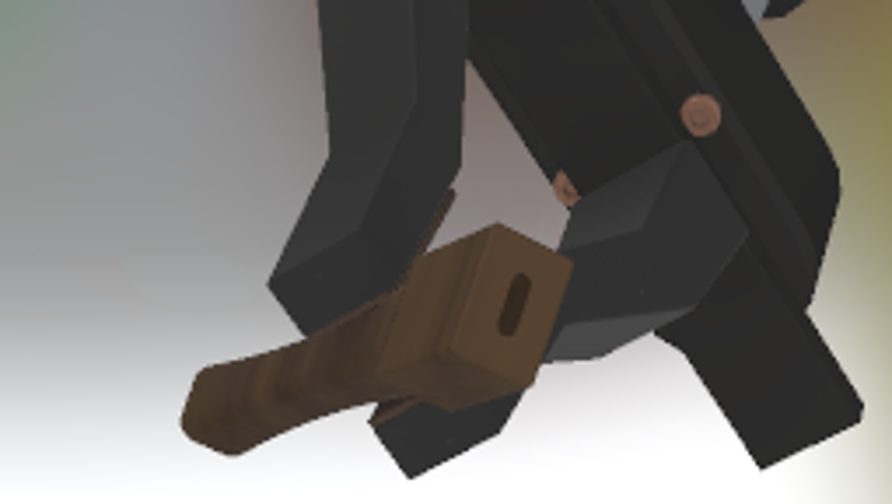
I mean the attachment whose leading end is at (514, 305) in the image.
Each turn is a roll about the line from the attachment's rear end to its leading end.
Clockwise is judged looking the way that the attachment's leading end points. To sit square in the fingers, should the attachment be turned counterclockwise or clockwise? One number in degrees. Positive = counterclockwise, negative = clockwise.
+28
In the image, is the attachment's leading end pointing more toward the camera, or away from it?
toward
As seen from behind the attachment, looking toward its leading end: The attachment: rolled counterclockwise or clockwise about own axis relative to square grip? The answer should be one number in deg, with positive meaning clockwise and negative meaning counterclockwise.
+28
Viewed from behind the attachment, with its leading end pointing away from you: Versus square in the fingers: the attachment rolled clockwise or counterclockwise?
clockwise
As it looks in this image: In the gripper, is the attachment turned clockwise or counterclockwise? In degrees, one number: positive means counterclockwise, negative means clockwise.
+28
